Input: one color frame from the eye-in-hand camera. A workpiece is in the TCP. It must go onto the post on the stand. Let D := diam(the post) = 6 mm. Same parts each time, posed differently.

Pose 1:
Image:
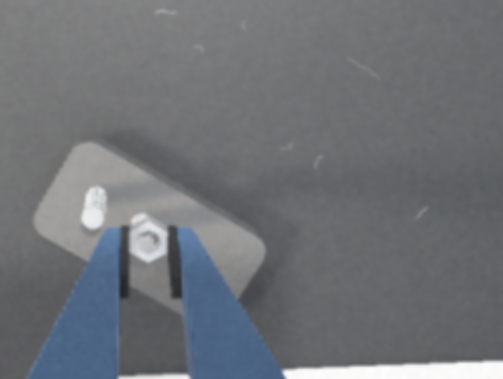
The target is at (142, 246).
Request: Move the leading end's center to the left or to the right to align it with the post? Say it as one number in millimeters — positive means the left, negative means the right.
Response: 1.7
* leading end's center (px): (148, 235)
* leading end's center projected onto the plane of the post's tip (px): (148, 234)
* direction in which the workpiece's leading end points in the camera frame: [0.03, -0.16, 0.99]
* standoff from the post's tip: 0.3 mm

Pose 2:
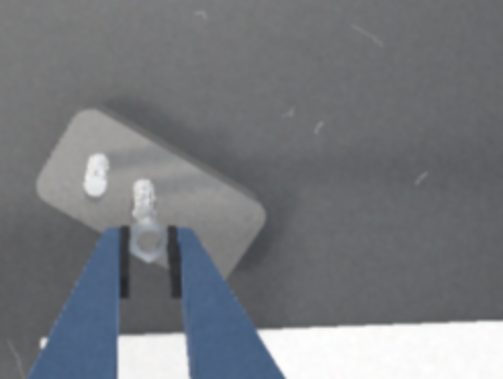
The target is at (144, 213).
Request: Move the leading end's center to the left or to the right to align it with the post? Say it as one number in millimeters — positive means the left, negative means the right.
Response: 0.6
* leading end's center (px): (148, 235)
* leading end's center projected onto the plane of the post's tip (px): (147, 229)
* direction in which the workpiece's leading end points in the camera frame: [0.00, -0.11, 0.99]
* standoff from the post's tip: 4.0 mm

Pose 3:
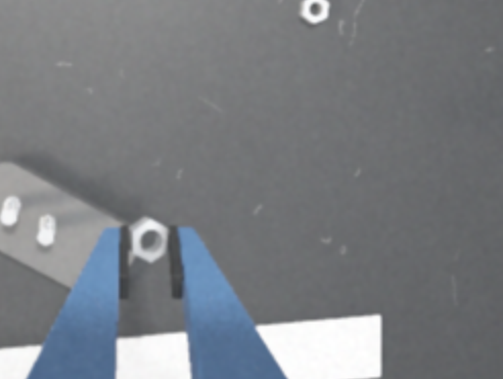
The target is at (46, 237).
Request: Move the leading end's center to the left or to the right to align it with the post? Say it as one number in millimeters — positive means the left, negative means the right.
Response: 30.4
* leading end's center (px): (145, 237)
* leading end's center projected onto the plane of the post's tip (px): (123, 182)
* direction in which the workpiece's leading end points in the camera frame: [-0.27, 0.00, 0.96]
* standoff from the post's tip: 66.0 mm

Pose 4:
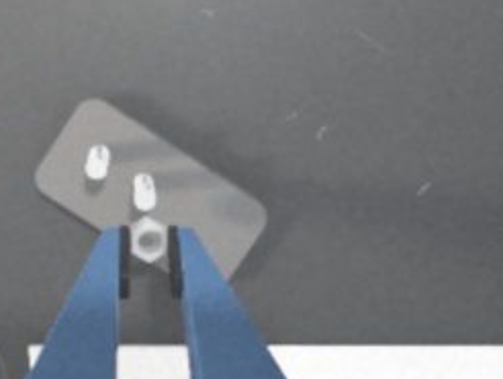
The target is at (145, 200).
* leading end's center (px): (146, 235)
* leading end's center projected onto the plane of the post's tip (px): (146, 234)
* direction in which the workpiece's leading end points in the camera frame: [-0.17, -0.10, 0.98]
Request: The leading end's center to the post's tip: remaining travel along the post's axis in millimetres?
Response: Can't tell exactly when looking along the axis: roughly 0 to 13 mm. A side view would settle it.

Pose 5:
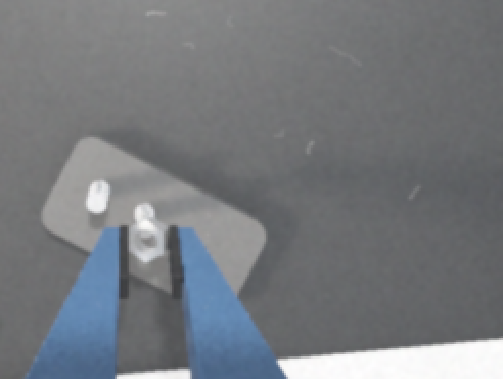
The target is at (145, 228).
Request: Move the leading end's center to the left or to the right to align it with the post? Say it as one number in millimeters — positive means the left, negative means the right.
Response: 1.3
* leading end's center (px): (151, 236)
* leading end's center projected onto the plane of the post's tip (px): (150, 227)
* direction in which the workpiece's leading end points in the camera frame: [0.33, -0.08, 0.94]
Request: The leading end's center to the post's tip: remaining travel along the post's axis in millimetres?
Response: Can't tell exactly when looking along the axis: roughly 2 to 22 mm. A side view would settle it.

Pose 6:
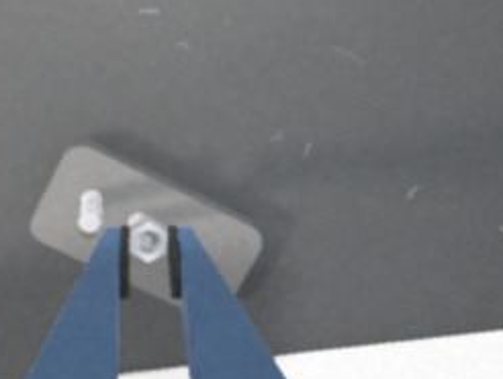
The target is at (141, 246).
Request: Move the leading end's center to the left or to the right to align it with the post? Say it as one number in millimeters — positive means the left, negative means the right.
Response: 2.3
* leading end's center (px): (148, 235)
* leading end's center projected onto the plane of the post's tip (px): (147, 232)
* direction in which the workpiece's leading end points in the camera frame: [0.00, -0.16, 0.99]
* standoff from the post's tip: 1.8 mm

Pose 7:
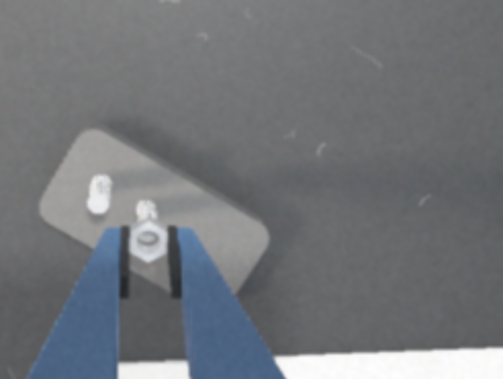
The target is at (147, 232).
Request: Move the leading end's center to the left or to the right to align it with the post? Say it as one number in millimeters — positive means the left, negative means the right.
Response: 0.0
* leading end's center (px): (148, 235)
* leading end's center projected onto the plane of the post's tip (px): (147, 232)
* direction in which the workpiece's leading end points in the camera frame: [0.00, -0.16, 0.99]
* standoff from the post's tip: 2.4 mm

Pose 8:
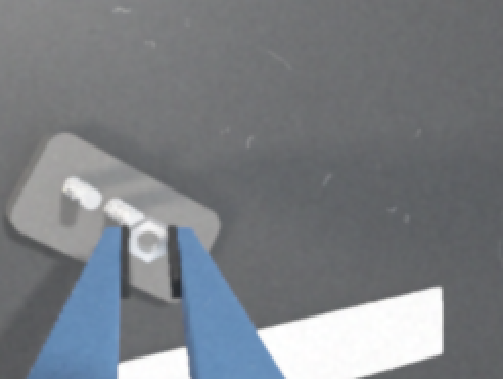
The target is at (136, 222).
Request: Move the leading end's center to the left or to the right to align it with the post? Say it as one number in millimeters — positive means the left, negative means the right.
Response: -1.3
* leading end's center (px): (148, 235)
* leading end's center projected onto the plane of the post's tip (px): (132, 225)
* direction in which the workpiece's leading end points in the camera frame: [0.00, -0.16, 0.99]
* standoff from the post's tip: 11.4 mm
